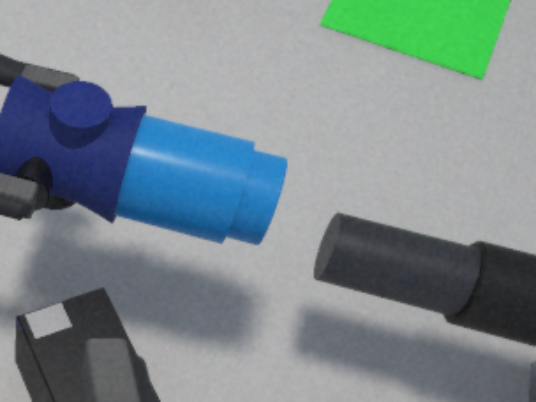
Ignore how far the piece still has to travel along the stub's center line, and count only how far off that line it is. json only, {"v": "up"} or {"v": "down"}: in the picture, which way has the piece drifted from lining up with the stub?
{"v": "up"}
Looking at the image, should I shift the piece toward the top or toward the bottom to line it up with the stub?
Shift it toward the bottom of the image.
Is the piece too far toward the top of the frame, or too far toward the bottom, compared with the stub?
Too far toward the top
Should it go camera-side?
No.
